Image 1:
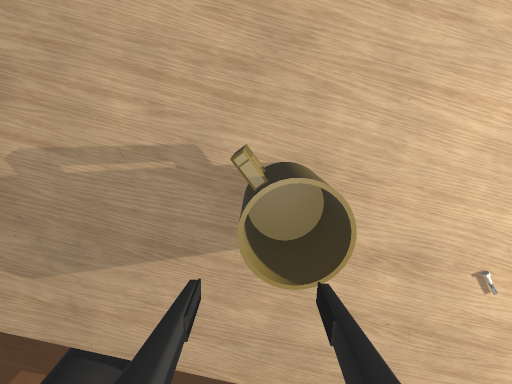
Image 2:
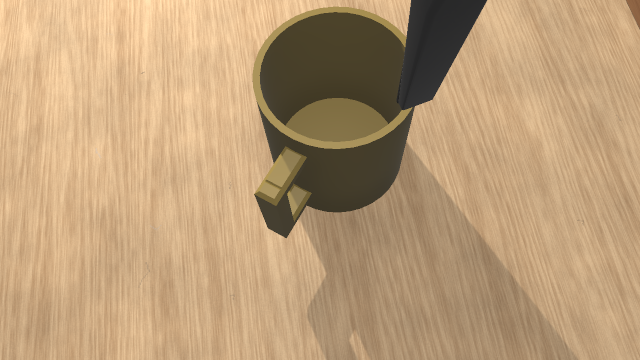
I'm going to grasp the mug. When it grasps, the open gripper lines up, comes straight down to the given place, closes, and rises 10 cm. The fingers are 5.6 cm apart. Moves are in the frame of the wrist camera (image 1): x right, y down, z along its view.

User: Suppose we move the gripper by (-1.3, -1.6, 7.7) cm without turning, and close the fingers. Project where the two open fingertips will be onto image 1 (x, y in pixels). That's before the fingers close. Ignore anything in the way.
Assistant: (203, 232) and (278, 235)

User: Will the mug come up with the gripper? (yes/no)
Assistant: yes
